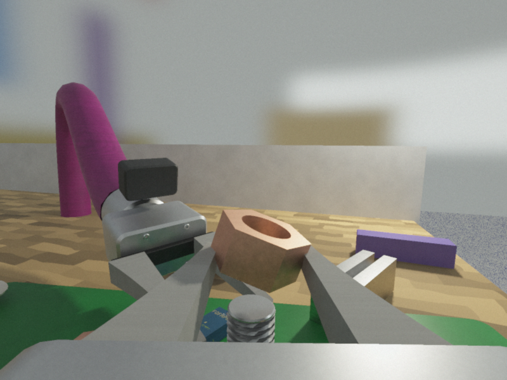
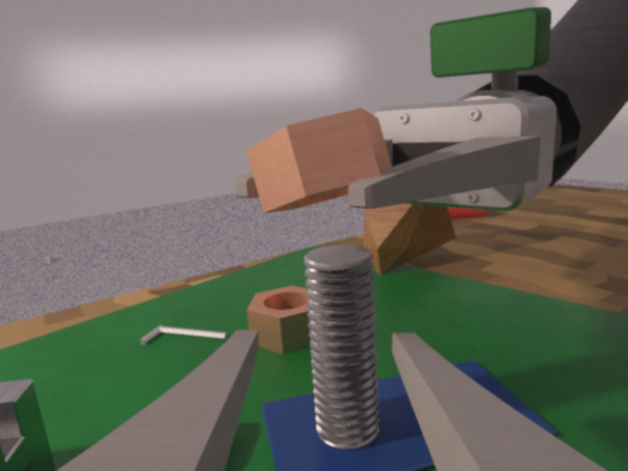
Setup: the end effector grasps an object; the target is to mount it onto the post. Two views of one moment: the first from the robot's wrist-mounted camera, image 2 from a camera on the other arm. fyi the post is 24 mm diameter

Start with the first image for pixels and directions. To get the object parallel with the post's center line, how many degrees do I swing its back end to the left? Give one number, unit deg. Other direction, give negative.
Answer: 18
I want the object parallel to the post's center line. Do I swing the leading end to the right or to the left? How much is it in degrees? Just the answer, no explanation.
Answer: right, 18 degrees
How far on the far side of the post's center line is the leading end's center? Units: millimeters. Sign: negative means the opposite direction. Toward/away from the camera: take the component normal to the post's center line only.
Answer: 2.3
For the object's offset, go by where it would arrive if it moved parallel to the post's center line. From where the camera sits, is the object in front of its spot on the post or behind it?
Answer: behind
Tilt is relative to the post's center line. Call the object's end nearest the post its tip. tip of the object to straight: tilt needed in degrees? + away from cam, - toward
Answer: -3°
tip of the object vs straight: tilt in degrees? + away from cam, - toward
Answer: +3°
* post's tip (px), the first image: x=251, y=306
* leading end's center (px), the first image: x=252, y=264
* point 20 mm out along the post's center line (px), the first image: x=252, y=266
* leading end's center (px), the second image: x=331, y=195
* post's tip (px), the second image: x=338, y=253
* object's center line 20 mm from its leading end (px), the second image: x=314, y=135
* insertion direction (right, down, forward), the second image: [0.06, 0.96, 0.27]
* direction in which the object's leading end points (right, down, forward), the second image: [0.27, 0.96, 0.02]
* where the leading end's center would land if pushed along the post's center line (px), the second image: x=334, y=255
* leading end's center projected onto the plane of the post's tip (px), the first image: x=251, y=303
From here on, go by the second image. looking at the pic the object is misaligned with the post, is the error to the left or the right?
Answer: to the left
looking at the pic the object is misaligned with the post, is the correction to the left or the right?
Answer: to the right
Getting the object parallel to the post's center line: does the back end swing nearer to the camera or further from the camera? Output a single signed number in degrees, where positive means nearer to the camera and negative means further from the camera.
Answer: 14
